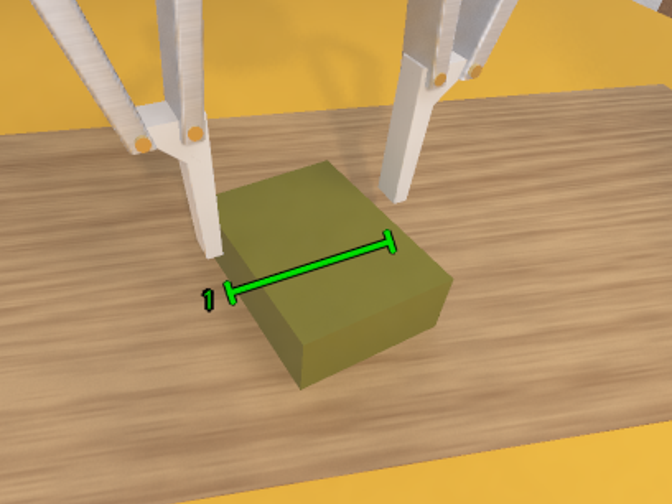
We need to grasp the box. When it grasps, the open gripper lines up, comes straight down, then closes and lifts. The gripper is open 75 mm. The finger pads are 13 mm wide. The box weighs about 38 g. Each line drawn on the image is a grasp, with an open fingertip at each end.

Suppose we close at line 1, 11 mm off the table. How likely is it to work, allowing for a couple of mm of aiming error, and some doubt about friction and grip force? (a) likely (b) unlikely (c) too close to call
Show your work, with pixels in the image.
Open fingertips: (230, 292) and (389, 241)
Way in: clear.
The fingers overlap it by 17 mm from their tips.
Width at the pads: 63 mm
Once gripped, the pads press on it head-on.
Weight: about 38 g
Center of mass: (315, 261), 1 mm horizontally from the middle of where it's gripped
The pads can hold that.
Answer: a
